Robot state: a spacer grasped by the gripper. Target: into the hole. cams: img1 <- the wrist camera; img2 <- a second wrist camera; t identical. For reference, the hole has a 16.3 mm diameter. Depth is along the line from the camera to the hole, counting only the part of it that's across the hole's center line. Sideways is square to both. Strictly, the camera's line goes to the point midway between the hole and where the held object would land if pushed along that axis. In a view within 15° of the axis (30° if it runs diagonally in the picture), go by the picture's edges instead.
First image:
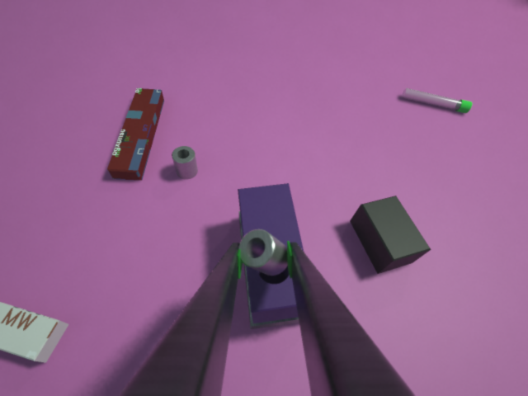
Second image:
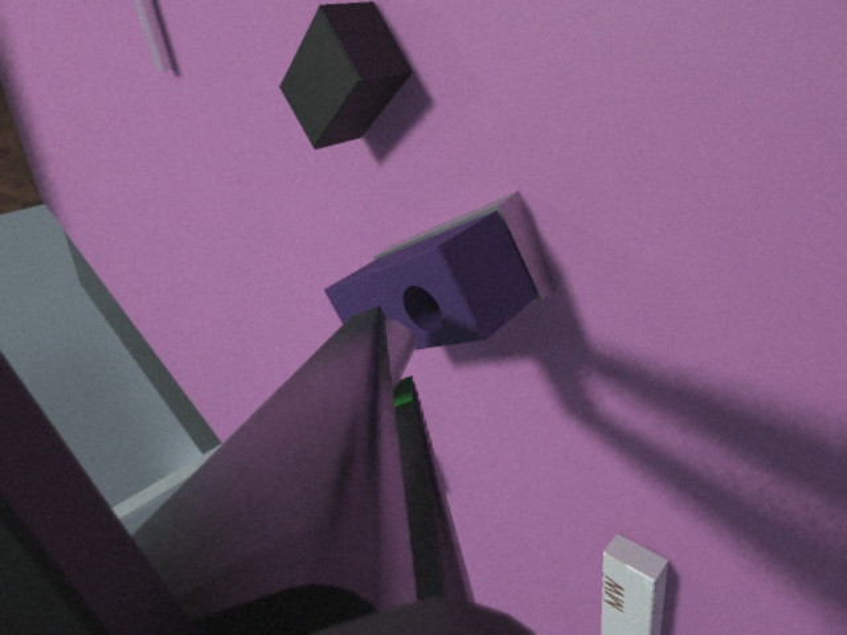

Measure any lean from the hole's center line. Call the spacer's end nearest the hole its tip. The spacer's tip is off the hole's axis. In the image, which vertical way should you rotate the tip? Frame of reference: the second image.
Down
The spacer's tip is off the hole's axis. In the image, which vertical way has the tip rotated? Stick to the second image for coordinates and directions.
Up
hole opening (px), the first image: (274, 267)
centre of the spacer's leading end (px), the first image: (272, 257)
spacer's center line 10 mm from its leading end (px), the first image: (264, 252)
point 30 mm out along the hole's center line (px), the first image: (275, 243)
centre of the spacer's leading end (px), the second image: (392, 333)
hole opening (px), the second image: (422, 309)
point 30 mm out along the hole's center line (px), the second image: (350, 359)
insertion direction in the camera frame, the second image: [0.66, -0.47, 0.58]
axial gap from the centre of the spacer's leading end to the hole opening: 14 mm
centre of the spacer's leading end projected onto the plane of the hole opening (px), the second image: (423, 311)
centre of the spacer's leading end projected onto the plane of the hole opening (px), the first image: (272, 268)
